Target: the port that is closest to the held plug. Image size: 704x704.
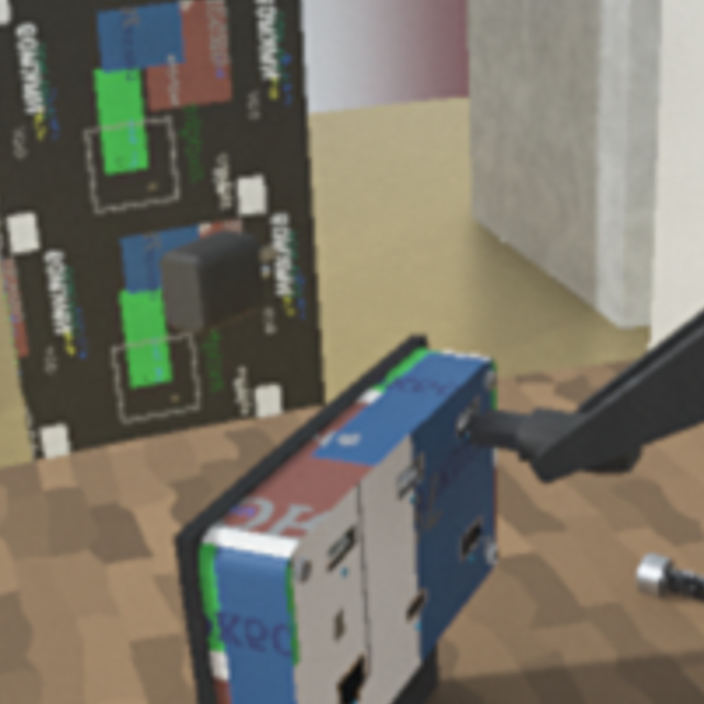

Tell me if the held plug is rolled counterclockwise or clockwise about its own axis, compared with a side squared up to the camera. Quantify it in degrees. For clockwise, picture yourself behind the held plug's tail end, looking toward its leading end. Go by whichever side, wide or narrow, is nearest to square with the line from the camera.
Can't tell exactly from this view: probably between 10.0° counterclockwise and 42.0° counterclockwise. I'd look again from closer, or from another side.
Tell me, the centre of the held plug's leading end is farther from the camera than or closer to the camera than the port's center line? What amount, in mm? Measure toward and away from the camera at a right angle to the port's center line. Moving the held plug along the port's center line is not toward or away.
Unclear from this view: somewhere between 2.0 mm closer and 8.0 mm farther. I'd look again from closer, or from another side.
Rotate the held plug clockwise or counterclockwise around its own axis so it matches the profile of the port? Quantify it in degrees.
Hard to tell from this view: somewhere between 15.0° clockwise and 16.0° counterclockwise. A closer look or another angle would help.
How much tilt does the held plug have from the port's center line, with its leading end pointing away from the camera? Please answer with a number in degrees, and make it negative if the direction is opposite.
0.0
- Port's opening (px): (468, 417)
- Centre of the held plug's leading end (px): (478, 426)
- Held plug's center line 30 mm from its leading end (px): (603, 445)
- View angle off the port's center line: 69.7°
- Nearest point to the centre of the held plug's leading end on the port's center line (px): (477, 419)
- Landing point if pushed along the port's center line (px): (470, 424)
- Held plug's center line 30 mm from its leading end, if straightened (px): (603, 445)
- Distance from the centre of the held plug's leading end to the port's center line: 2.2 mm
